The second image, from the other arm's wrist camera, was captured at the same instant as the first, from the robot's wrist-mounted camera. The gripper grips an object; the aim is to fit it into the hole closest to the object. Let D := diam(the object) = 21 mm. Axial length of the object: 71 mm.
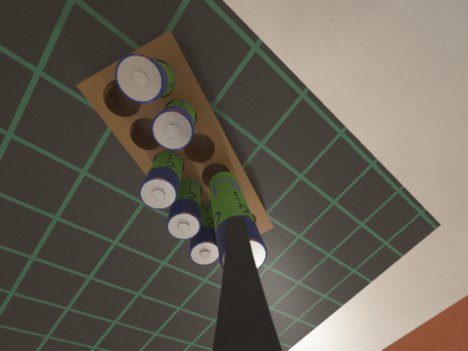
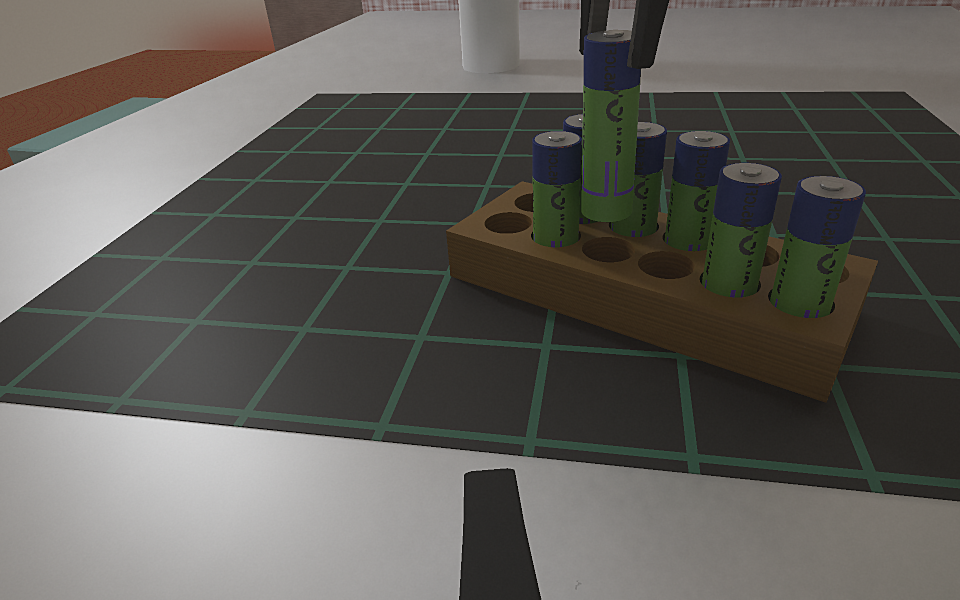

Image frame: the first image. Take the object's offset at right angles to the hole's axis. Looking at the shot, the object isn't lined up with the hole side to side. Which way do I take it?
Left

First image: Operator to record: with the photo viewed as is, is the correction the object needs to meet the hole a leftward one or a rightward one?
Leftward

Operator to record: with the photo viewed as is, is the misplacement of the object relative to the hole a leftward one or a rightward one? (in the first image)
Rightward

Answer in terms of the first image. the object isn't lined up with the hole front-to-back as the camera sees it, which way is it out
forward, toward the camera

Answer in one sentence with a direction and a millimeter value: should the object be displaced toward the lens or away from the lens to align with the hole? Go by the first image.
It should be displaced 1.5 mm away from the lens.

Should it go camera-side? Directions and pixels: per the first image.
No.
